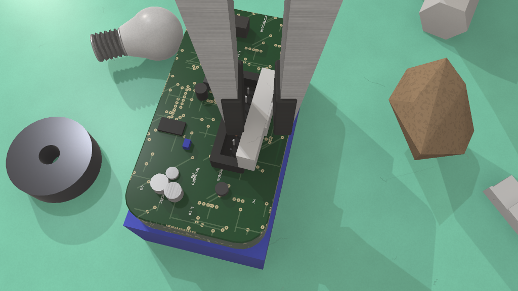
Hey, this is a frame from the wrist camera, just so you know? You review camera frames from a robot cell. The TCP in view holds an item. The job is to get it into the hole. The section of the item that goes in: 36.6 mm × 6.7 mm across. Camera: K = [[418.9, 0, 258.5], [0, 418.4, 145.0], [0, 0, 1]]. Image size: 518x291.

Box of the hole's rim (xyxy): [219, 77, 258, 158]
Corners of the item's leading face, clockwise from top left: (261,88), (276,92), (254,171), (238,167)
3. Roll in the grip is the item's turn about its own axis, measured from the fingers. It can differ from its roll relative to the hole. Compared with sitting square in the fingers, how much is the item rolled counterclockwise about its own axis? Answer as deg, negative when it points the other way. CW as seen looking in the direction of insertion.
-15
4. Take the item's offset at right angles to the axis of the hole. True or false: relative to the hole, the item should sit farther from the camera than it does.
True
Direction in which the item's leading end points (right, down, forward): [-0.02, 0.36, 0.93]
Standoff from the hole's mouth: 1.0 mm
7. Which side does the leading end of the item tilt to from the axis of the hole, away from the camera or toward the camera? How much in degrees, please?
Away, 1°
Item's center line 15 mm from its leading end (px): (258,112)
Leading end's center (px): (257,128)
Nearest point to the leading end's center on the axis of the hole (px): (239,115)
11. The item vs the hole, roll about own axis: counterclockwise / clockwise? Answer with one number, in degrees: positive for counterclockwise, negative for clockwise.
-1
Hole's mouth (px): (239,116)
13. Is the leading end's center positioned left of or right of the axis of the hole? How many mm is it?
Right, 7.4 mm
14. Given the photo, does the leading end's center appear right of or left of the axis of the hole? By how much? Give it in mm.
Right, 7.4 mm
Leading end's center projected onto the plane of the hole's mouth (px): (257,129)
